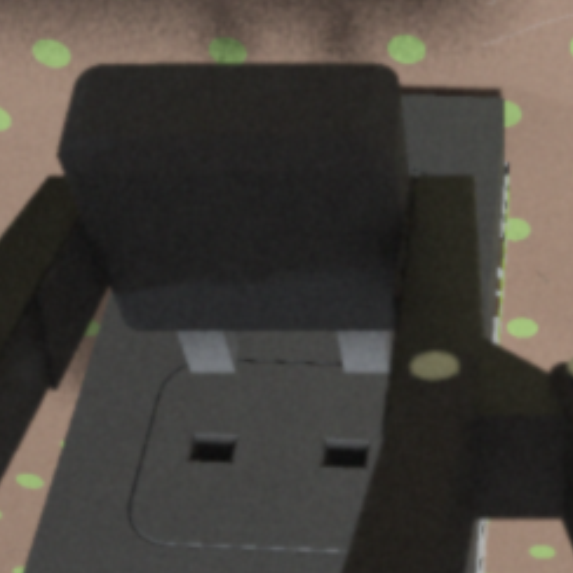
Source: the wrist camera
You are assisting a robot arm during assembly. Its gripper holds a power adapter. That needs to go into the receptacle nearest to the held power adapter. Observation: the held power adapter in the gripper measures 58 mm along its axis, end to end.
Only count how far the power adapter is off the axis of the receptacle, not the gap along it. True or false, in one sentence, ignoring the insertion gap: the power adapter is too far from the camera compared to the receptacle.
False, it is not too far from the camera.
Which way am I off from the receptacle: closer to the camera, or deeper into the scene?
Closer to the camera.
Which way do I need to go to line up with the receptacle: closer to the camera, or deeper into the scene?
Deeper into the scene.
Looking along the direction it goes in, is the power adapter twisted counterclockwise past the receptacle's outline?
Yes.
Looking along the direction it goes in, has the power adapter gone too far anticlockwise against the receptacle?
Yes
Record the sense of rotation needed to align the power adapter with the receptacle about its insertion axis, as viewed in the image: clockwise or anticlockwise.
clockwise
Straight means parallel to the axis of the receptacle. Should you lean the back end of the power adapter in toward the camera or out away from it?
away
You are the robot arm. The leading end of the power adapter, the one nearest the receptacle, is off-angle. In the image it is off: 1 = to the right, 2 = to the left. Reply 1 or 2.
1
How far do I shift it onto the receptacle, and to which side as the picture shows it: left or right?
4.6 mm to the left
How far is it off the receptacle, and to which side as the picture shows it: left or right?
4.6 mm to the right
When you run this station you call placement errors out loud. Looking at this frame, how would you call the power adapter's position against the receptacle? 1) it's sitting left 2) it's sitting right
2
